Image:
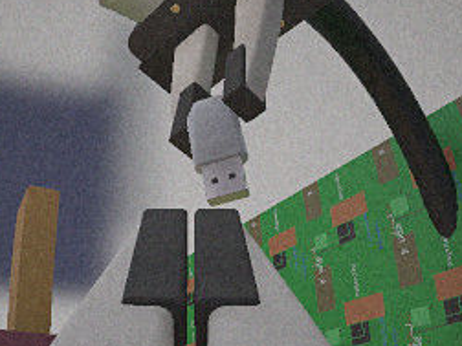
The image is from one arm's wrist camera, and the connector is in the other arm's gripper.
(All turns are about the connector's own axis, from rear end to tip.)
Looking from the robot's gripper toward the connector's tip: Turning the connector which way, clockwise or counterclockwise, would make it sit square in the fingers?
clockwise

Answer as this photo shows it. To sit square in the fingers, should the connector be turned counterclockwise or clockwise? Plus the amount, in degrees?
27° counterclockwise

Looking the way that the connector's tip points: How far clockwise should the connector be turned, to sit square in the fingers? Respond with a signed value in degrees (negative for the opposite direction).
27

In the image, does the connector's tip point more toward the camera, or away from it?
toward

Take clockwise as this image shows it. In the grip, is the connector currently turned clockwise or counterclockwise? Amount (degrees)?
27° clockwise
